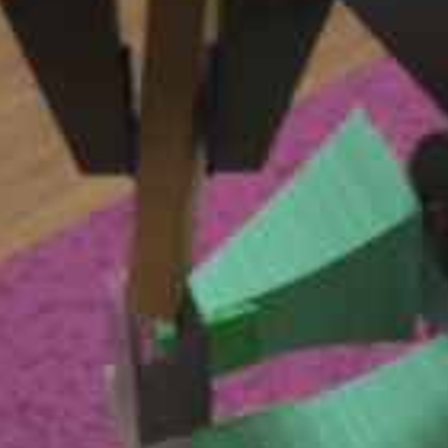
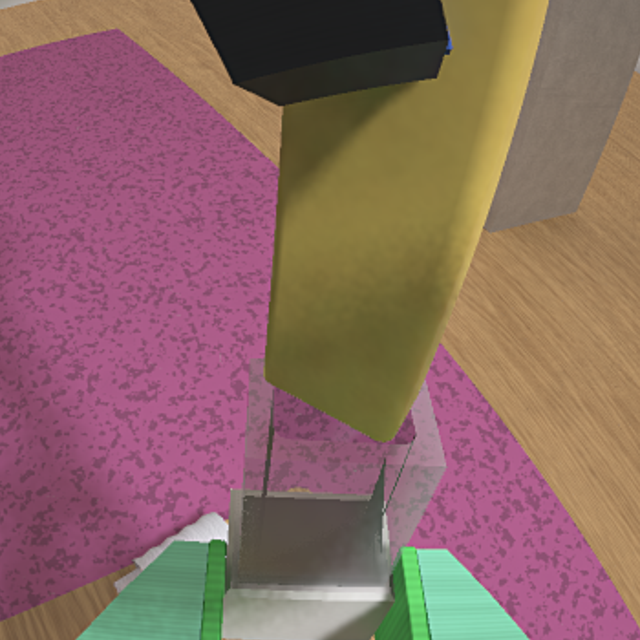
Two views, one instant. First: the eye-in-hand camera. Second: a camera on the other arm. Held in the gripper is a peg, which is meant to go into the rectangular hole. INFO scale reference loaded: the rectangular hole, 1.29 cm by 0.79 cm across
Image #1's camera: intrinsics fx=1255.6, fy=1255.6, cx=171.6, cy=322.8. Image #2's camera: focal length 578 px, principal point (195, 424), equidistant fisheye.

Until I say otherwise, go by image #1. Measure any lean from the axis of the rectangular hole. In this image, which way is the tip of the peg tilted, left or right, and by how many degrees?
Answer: Left, 6 degrees
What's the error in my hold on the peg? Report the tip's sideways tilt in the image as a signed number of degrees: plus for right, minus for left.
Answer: -6°
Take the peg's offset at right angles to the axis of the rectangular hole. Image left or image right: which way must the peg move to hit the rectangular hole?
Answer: Image left
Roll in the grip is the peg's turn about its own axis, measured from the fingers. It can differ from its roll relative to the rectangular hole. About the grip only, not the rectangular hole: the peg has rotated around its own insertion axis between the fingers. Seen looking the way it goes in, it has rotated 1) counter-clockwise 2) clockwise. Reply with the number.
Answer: 2
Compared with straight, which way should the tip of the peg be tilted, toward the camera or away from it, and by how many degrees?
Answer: Away from the camera, 2°
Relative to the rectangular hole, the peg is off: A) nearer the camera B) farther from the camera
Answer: A
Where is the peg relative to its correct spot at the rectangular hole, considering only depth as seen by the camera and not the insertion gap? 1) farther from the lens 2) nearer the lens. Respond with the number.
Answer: 2
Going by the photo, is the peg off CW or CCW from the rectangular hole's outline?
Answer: It's off 31° CW.
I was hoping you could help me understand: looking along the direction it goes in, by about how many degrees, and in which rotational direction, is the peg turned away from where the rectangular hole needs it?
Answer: 31° clockwise
